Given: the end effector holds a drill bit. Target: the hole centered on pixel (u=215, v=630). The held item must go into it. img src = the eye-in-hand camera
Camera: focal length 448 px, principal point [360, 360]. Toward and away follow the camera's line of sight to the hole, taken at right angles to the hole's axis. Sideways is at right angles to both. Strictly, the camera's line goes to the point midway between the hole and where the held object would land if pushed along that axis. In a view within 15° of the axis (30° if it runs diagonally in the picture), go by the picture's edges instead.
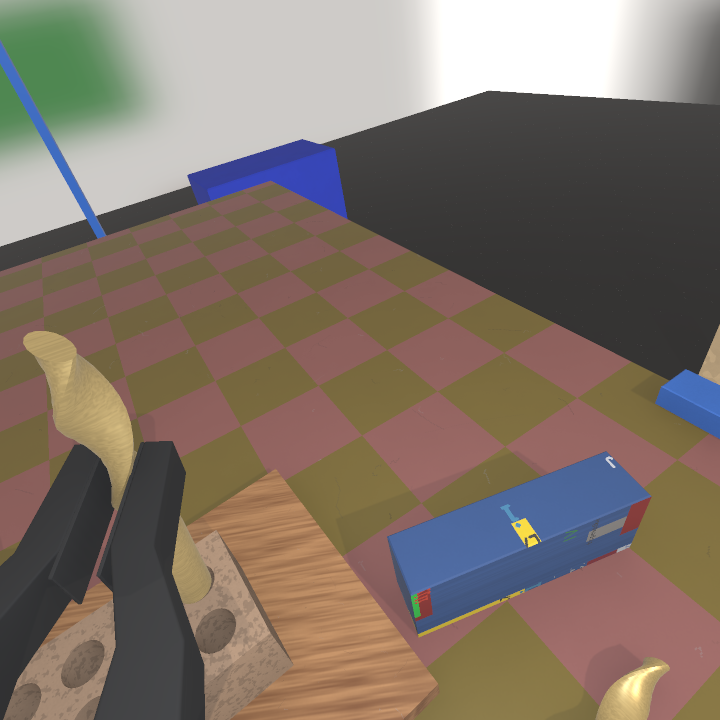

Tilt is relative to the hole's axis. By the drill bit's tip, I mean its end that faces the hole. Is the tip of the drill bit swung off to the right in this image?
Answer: No.
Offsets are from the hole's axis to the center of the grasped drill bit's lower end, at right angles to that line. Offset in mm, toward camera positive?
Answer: -11.7 mm
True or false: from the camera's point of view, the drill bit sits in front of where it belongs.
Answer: False
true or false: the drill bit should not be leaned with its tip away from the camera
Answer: true
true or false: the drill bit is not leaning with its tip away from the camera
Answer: false
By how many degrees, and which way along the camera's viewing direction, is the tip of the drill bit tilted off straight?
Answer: 12° away from the camera
